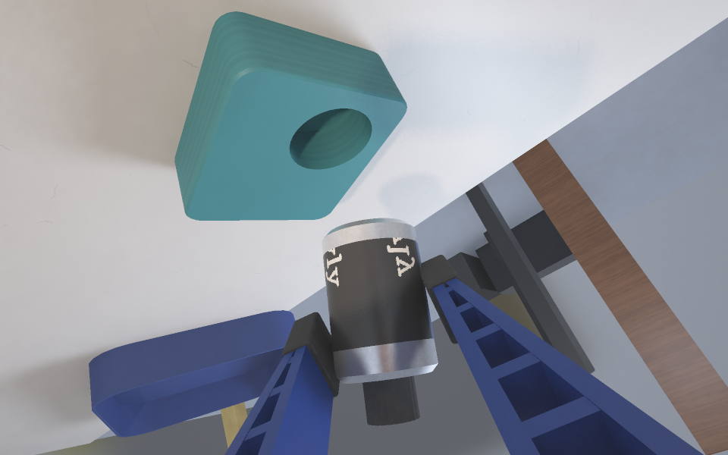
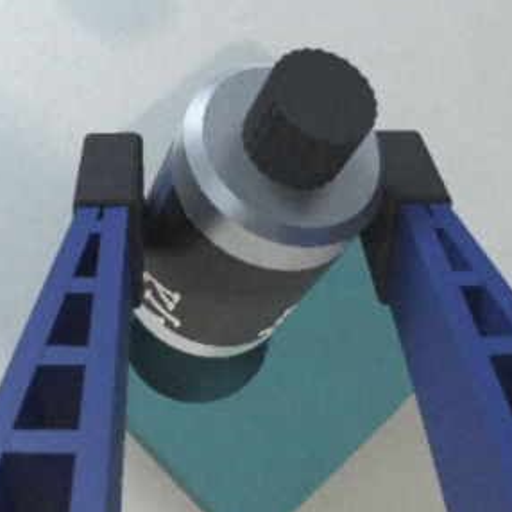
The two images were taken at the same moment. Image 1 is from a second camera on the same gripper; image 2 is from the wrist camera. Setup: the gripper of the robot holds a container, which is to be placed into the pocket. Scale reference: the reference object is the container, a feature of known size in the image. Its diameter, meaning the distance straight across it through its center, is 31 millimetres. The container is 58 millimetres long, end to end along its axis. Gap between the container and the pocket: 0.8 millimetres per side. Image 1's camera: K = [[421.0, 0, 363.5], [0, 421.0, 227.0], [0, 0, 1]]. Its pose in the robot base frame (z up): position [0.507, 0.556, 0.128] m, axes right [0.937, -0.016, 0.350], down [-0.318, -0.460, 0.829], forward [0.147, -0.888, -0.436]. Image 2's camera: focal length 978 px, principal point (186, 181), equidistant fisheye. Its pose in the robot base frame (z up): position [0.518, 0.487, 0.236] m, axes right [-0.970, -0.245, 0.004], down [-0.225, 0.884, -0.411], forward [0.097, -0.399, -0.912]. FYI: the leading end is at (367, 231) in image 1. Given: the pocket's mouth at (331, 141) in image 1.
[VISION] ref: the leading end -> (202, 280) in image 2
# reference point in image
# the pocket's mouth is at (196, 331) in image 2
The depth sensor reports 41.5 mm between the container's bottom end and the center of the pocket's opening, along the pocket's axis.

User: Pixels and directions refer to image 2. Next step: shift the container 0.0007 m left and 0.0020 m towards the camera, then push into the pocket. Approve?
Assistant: Not yet. That move goes the wrong way. Swing the container's tail end 15° left and 8° towards the camera, pivoting on its leading end. Shift the container 0.0007 m left and 0.0020 m away from the camera. Then guide it straight in.
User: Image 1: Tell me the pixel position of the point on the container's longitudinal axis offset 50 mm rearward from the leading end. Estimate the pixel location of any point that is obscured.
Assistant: (389, 392)
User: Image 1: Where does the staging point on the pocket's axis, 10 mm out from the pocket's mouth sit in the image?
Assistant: (340, 161)
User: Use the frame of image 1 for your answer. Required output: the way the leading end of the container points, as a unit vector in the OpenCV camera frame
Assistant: [-0.13, -0.95, 0.29]
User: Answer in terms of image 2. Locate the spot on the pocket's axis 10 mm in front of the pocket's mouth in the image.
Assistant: (197, 318)
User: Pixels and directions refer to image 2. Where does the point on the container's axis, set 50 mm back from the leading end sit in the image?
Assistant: (304, 126)
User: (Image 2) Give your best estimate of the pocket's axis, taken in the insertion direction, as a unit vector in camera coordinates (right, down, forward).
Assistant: [0.00, 0.41, 0.91]
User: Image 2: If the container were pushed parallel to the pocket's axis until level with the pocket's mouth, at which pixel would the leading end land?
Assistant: (199, 340)
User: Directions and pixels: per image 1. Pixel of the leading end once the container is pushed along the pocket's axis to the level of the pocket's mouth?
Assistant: (328, 138)
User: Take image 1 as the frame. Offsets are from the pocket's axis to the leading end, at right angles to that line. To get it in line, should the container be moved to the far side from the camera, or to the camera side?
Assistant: To the far side from the camera, 2.0 mm.
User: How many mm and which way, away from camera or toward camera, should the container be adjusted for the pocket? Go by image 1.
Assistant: 2.0 mm away from the camera.
